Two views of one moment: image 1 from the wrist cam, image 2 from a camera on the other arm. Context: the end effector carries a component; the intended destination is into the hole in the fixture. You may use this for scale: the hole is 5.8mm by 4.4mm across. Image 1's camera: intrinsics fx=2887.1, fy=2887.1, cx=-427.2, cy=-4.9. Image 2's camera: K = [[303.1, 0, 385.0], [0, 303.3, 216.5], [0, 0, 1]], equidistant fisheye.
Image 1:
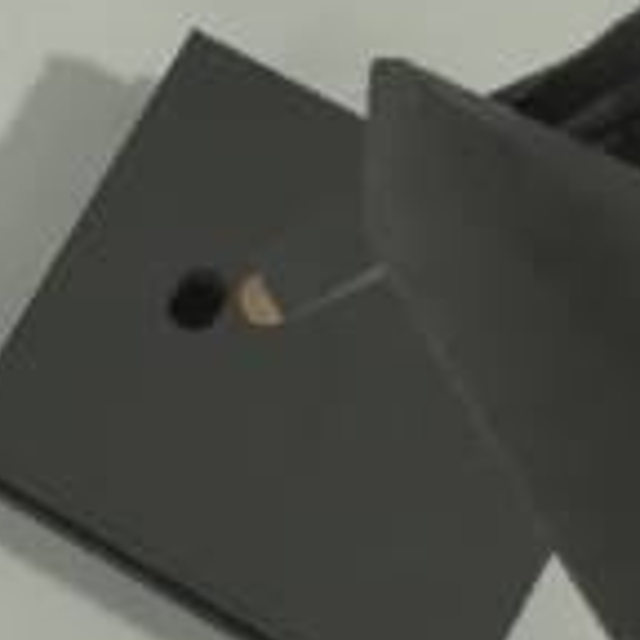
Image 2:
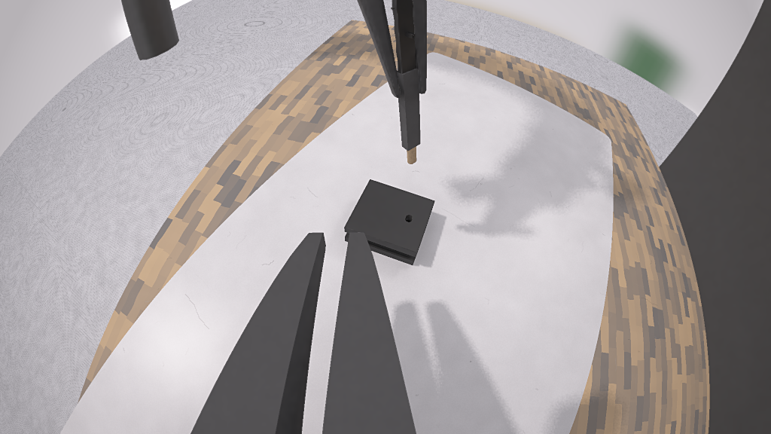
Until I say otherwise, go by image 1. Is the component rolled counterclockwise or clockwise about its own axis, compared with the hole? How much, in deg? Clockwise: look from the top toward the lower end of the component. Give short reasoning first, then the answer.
Across its lower end, its midline runs from (262, 270) to (287, 319)
Matched to the hole, that would run from (251, 280) to (298, 309)
So it's rolled about 33° clockwise
Answer: Clockwise, 33°

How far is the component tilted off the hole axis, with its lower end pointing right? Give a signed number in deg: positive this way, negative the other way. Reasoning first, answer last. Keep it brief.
Lower end at (275, 294)
50 mm back along its center line: (521, 135)
If it were straight, that would be at (361, 84)
The difference has a component of 157.4 px right
At about 18.65 px/mm, that's 157.4 / 18.65 = 8.4 mm
Its top leans asin(8.4 / 50) = 10° that way, so its lower end points left
Answer: -10

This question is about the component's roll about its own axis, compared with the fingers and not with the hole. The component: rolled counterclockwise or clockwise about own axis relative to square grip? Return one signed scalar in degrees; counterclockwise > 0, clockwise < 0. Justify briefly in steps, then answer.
Across its lower end, its midline runs from (262, 270) to (287, 319)
Square in the fingers, that would run from (273, 267) to (276, 321)
So it's rolled about 25° counterclockwise
Answer: +25

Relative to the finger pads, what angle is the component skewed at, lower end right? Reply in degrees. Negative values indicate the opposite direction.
0

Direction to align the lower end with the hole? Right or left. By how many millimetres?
Left, 1.9 mm

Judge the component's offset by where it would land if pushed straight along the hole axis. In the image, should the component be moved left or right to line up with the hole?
Left

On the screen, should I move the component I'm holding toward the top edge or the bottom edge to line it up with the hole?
top

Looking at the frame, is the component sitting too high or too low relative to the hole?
Too low

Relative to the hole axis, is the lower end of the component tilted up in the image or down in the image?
Up

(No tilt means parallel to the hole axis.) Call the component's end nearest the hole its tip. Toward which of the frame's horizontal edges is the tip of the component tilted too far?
Toward the top edge
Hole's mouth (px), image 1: (197, 299)
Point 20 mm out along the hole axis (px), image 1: (214, 241)
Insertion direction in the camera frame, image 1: [0.13, 0.33, 0.93]
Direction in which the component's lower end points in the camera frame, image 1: [-0.04, 0.27, 0.96]
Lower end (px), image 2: (412, 161)
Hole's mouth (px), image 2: (408, 218)
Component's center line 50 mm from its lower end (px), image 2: (407, 80)
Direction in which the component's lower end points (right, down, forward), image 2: [0.09, 0.58, 0.81]
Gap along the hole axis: 41.8 mm
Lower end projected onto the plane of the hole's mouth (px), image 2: (402, 206)
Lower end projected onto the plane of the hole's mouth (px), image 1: (228, 409)

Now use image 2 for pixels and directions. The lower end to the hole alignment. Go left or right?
Right

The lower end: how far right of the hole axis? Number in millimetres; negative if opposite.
-5.9
